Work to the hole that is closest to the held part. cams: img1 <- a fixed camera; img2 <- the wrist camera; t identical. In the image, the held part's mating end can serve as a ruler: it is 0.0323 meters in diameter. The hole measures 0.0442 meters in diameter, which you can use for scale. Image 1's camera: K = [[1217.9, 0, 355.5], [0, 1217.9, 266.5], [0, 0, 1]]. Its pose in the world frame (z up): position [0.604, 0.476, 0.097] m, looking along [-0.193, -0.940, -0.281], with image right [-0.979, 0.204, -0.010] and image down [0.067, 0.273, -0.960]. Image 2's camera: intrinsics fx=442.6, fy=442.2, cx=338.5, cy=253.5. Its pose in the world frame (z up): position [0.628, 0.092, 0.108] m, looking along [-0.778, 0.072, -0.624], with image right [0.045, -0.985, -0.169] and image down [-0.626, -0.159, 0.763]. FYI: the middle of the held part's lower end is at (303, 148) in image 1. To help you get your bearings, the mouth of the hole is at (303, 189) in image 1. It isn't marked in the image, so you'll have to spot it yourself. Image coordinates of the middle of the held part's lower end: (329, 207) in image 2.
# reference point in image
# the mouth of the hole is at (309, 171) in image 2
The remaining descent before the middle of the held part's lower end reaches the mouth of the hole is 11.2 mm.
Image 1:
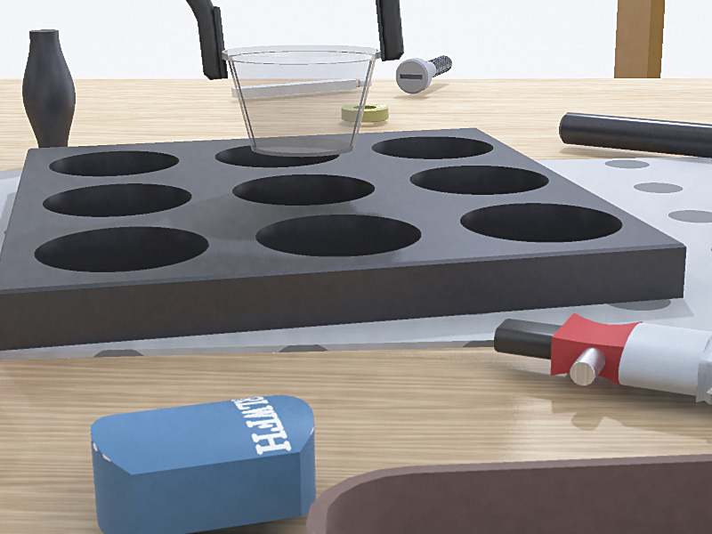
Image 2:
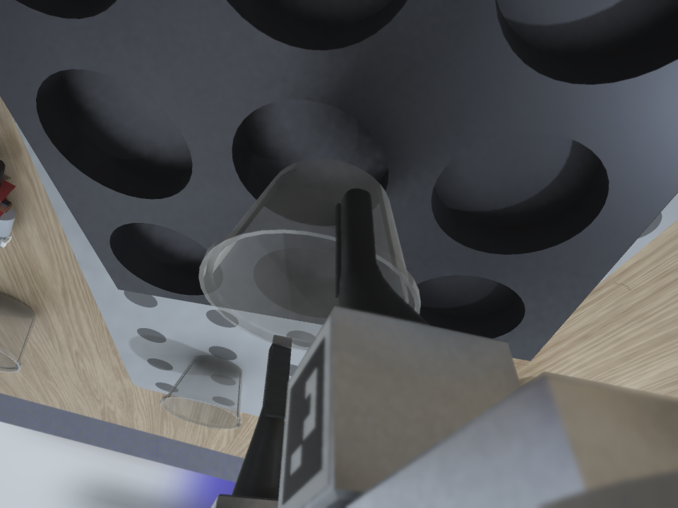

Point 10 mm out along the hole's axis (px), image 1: (303, 157)
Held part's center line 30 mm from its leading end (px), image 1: (301, 51)
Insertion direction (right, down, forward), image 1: [0.01, 0.96, 0.28]
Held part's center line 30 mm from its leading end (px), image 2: (308, 302)
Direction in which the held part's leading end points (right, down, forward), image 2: [0.14, -0.77, 0.62]
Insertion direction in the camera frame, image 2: [0.17, -0.76, 0.62]
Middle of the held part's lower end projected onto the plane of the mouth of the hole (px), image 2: (336, 179)
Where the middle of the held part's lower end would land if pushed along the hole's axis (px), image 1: (304, 183)
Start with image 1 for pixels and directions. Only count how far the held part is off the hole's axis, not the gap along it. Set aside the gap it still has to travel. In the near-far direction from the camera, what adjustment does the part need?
Move it nearer the camera.
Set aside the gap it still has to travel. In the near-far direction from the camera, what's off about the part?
It's too far from the camera.
